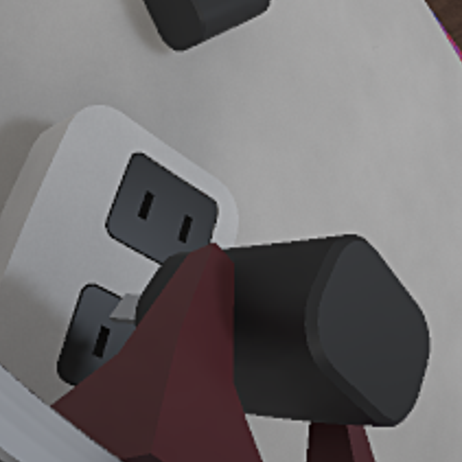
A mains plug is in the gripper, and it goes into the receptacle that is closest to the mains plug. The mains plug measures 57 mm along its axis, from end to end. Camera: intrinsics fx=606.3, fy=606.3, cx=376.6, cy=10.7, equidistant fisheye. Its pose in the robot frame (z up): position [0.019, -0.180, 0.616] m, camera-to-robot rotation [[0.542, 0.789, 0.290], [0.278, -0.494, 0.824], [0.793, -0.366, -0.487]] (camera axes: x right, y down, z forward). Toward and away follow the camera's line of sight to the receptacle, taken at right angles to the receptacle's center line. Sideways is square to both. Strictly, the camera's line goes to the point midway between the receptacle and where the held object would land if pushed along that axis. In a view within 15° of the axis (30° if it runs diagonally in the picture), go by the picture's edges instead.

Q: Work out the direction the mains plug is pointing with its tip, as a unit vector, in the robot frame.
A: [-0.08, -0.01, -1.00]

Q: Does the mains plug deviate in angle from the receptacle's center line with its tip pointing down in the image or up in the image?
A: up

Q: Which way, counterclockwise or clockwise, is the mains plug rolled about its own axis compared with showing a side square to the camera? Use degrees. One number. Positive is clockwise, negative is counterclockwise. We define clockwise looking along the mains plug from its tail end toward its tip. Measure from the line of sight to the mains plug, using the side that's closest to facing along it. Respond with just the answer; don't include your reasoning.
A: 35

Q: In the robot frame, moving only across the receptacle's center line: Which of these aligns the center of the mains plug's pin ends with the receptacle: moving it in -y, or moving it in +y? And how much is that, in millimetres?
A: -y, 0.8 mm

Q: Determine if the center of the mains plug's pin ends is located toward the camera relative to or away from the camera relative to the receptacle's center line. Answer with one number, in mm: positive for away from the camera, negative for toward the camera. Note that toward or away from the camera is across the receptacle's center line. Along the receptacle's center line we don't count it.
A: -6.6

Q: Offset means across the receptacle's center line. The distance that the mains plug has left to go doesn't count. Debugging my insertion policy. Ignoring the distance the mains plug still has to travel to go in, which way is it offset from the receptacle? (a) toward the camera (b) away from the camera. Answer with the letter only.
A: a

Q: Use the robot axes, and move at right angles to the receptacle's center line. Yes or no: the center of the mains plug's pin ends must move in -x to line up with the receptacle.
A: no

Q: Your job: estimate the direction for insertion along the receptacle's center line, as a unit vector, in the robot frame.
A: [0.00, 0.00, -1.00]

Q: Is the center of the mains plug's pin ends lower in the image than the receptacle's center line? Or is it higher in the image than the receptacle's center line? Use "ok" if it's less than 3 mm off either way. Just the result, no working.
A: higher

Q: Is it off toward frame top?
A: Yes

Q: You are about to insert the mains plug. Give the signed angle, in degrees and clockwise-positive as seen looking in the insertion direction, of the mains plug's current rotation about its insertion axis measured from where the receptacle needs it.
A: +18°

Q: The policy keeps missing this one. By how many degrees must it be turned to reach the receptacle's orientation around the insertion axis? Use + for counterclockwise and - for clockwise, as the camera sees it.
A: 18°

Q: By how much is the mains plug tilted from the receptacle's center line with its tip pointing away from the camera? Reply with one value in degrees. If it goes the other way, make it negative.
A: -4

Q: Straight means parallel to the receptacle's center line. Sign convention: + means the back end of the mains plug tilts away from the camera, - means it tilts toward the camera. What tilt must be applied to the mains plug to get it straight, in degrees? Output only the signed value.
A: -4

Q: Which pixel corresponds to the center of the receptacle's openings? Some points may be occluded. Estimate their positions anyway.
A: (124, 352)

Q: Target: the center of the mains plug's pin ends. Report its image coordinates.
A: (139, 328)

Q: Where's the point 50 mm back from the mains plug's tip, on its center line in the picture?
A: (342, 334)

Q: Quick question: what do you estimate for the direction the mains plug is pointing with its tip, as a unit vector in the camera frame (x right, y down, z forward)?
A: [-0.84, 0.31, 0.45]

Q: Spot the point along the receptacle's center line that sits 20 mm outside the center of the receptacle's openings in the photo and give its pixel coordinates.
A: (174, 356)

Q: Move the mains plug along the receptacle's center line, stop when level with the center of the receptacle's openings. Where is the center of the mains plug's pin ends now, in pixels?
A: (99, 326)

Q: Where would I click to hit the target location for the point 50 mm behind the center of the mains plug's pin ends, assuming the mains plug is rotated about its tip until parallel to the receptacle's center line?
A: (326, 324)
